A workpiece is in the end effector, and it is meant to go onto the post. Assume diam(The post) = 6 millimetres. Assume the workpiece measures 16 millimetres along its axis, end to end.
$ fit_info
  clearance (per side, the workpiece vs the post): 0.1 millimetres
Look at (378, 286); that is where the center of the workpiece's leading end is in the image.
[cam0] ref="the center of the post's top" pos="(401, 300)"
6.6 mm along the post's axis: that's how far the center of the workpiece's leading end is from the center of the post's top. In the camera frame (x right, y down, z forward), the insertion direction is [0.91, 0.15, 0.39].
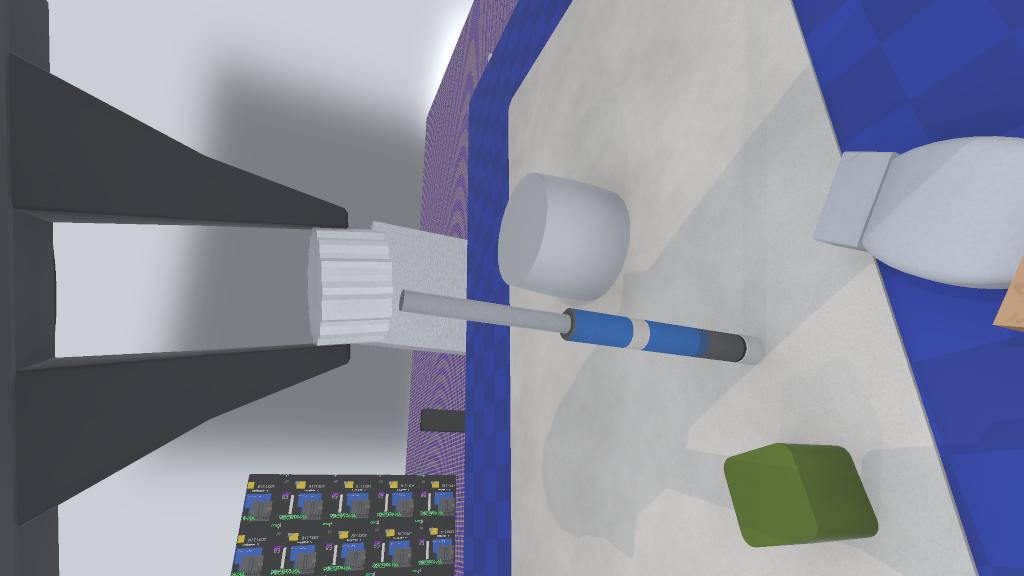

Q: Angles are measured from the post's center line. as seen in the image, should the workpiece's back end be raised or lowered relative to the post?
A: it should be raised.

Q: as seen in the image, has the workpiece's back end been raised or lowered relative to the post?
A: it's been lowered.

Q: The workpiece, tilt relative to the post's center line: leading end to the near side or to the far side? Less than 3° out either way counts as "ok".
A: Far side

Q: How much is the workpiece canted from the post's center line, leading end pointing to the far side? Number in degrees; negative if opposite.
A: 6

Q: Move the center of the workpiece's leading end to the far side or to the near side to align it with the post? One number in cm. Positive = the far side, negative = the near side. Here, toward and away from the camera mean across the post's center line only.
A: -0.11

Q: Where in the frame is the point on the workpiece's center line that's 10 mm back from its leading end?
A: (339, 286)

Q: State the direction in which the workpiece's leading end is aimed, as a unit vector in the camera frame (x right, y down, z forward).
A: [0.88, -0.02, 0.48]

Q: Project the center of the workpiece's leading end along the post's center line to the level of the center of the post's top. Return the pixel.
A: (402, 289)

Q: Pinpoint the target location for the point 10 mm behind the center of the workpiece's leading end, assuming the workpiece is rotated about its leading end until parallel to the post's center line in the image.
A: (339, 280)

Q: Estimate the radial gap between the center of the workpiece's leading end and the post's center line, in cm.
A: 0.32

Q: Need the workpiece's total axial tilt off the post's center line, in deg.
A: 11
